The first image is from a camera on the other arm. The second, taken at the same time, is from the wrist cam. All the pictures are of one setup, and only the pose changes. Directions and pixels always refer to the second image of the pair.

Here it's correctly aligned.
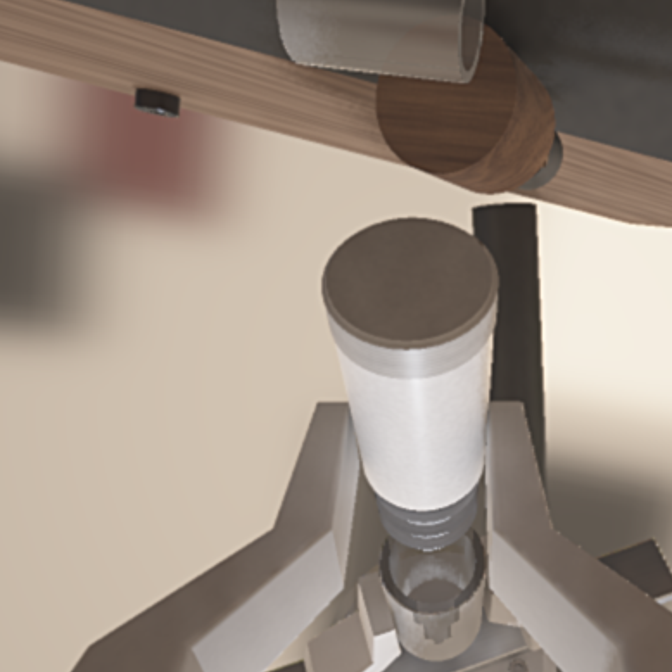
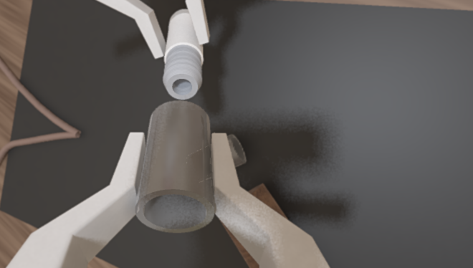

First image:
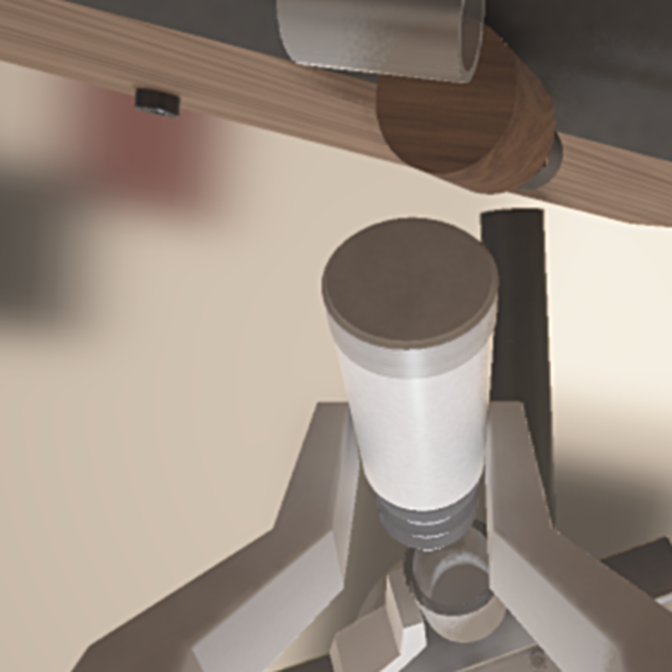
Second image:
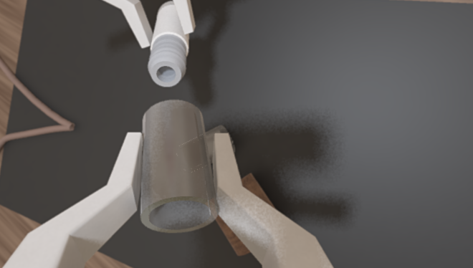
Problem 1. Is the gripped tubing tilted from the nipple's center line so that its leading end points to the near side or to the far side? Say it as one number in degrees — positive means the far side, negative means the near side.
-4

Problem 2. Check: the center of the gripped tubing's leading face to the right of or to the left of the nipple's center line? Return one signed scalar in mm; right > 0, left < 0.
4.3

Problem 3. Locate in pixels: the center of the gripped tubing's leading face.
[172, 121]

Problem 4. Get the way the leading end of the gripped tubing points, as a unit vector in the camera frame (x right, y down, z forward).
[-0.10, -0.72, 0.69]

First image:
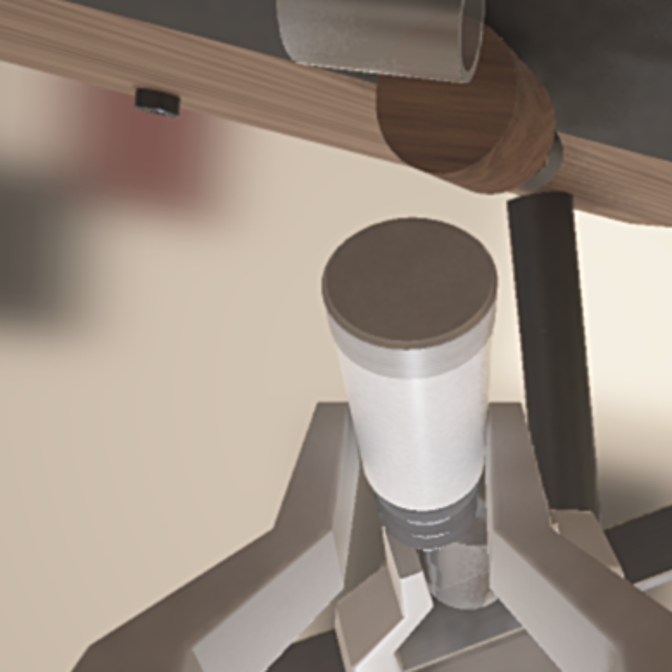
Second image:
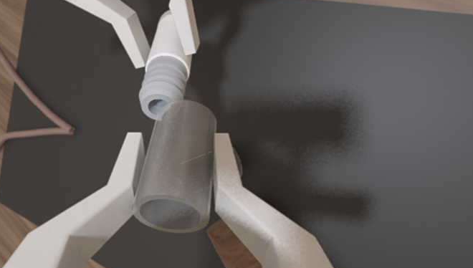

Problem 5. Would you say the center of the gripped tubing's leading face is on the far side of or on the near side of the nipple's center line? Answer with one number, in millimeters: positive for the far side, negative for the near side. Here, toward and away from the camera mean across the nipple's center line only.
1.3

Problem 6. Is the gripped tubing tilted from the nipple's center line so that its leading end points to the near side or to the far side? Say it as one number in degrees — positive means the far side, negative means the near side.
-1

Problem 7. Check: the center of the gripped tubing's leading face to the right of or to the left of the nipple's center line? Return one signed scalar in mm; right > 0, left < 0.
9.7

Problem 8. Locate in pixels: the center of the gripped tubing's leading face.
[186, 121]

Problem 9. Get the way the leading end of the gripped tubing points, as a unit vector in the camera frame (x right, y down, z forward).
[0.11, -0.71, 0.70]

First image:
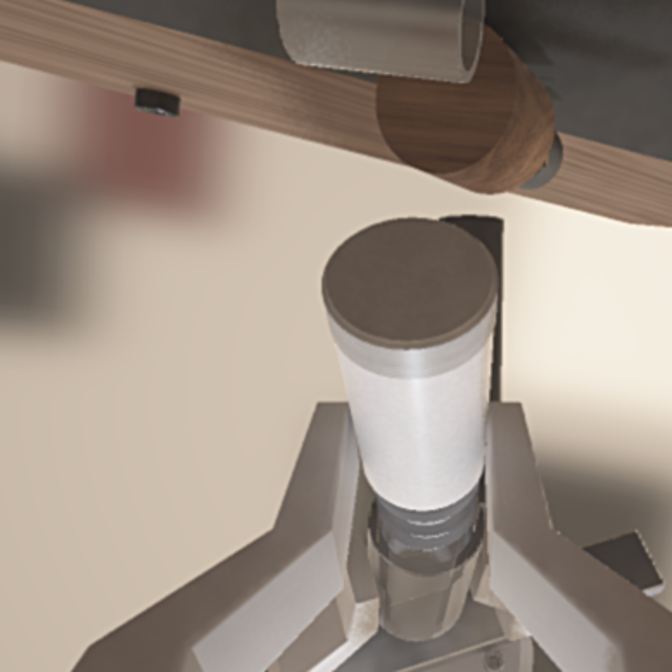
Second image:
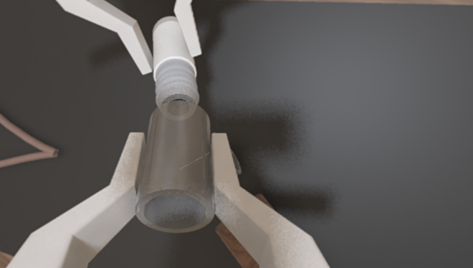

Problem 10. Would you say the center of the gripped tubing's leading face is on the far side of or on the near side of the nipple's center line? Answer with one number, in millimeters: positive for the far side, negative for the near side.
1.7

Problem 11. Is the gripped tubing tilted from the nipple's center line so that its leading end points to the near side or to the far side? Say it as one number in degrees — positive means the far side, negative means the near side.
1

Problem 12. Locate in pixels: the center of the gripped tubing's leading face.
[180, 123]

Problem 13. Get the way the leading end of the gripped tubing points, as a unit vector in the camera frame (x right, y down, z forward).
[0.01, -0.66, 0.75]
